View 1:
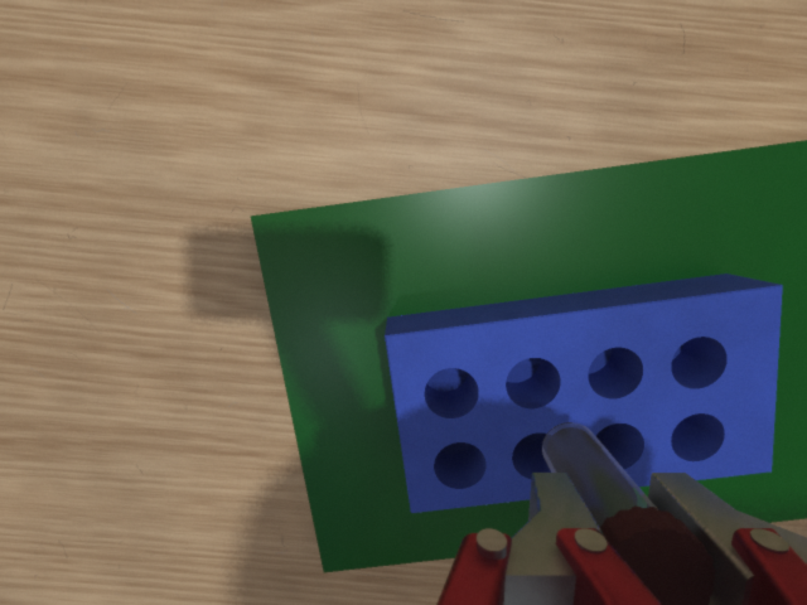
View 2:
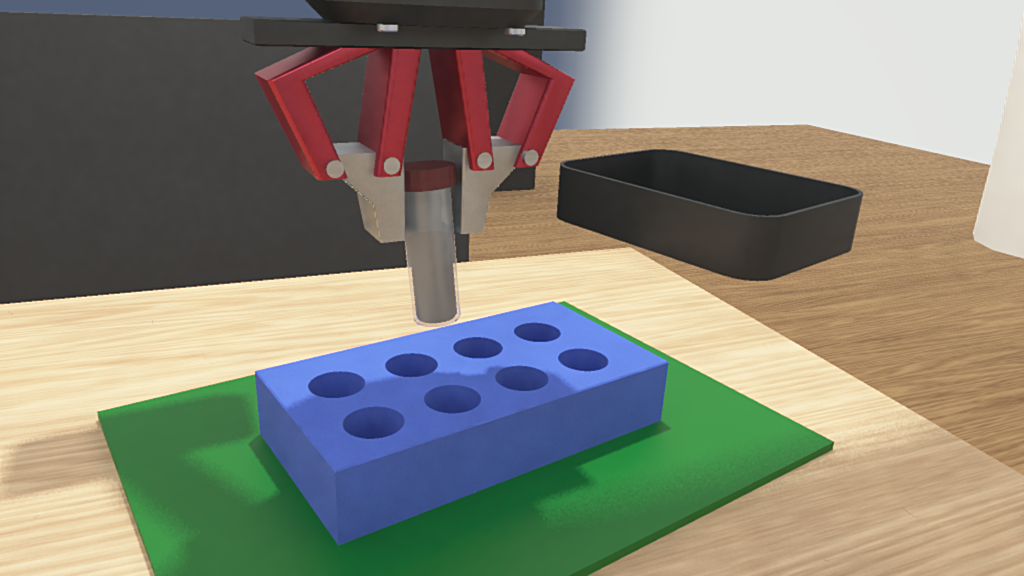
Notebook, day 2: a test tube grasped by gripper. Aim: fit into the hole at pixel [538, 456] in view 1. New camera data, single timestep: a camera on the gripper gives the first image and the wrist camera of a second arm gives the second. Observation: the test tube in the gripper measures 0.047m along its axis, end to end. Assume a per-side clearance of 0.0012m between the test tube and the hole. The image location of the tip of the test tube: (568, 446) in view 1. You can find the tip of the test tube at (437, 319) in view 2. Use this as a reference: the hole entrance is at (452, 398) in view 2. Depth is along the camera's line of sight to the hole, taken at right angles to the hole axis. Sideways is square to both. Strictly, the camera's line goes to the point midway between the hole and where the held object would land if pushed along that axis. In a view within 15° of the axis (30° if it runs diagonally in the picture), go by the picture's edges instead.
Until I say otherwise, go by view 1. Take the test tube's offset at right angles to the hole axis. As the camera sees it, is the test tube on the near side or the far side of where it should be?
the near side
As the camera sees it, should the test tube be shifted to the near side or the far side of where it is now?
the far side
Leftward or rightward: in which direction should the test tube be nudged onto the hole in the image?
Leftward
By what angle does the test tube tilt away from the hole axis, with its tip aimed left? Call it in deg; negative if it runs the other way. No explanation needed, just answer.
-0.7
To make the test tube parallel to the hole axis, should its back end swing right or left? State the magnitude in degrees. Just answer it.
0.7° right
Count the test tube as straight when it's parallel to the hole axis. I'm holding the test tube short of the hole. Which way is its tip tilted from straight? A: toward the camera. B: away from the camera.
B
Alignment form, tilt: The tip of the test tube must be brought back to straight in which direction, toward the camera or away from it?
The tip must be brought back 6.3° toward the camera.
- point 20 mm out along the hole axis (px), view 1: (560, 497)
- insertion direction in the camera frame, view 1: [0.00, -0.22, 0.98]
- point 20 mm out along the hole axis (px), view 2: (453, 337)
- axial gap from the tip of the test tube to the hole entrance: 19.4 mm
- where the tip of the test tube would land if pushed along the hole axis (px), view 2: (436, 375)
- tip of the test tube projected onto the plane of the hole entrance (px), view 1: (545, 413)
